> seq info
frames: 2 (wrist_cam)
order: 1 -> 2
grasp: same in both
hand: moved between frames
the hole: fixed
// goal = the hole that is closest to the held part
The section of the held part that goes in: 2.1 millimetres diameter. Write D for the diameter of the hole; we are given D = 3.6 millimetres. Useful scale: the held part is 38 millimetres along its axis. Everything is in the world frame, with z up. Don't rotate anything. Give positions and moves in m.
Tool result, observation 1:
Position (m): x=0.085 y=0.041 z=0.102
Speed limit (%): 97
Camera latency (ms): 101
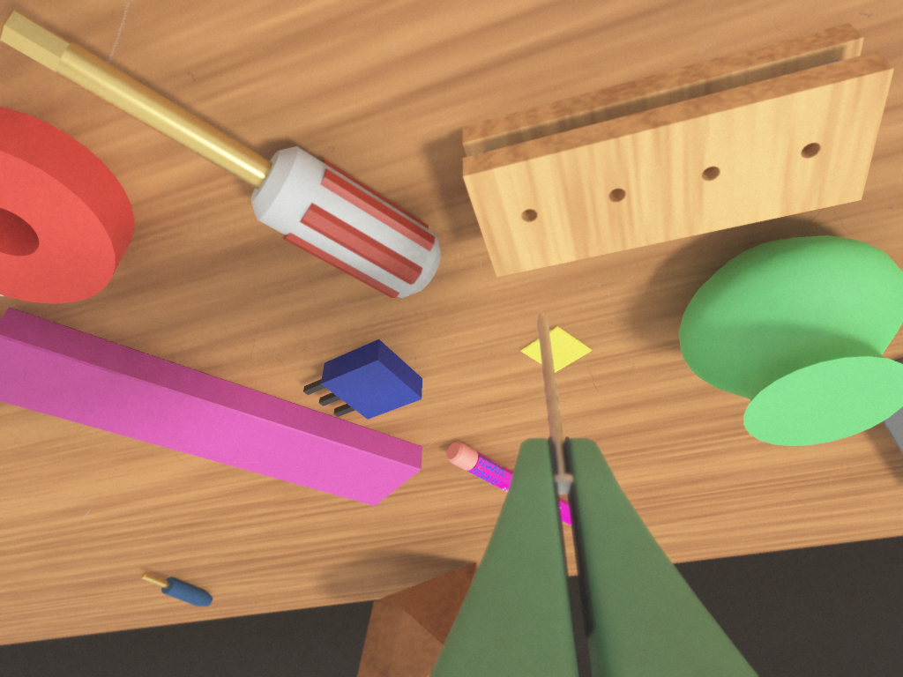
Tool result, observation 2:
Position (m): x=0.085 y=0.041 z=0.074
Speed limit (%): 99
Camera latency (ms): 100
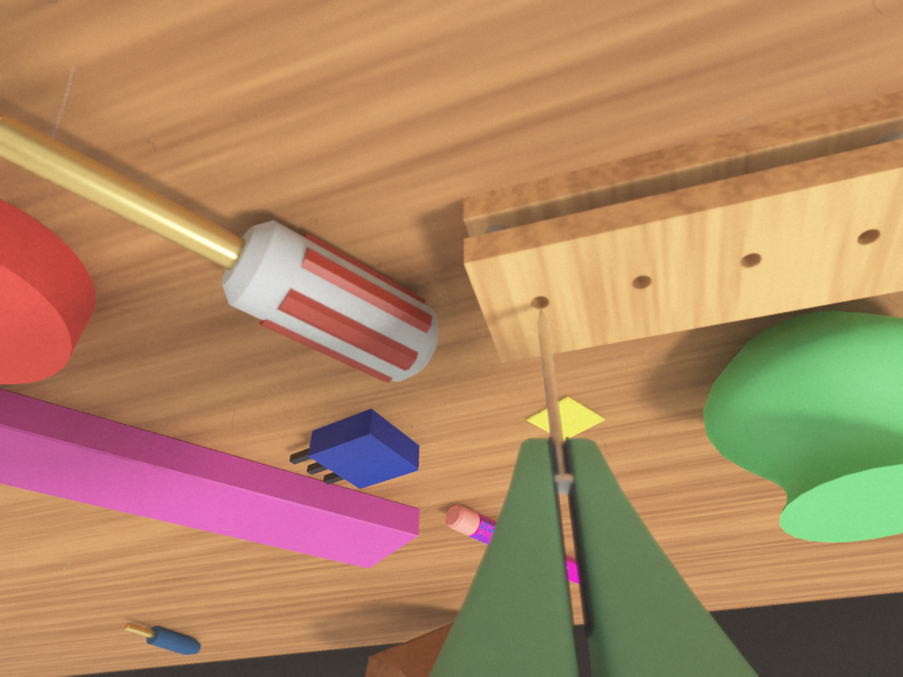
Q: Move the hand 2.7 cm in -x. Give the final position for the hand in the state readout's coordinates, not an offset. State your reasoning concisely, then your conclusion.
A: Now at x=0.085 y=0.041 z=0.074
Move by x=-0.027 y=0.000 z=0.000
x: 0.085 - 0.027 = 0.058
y: 0.041 + 0.000 = 0.041
z: 0.074 + 0.000 = 0.074
=> x=0.058 y=0.041 z=0.074
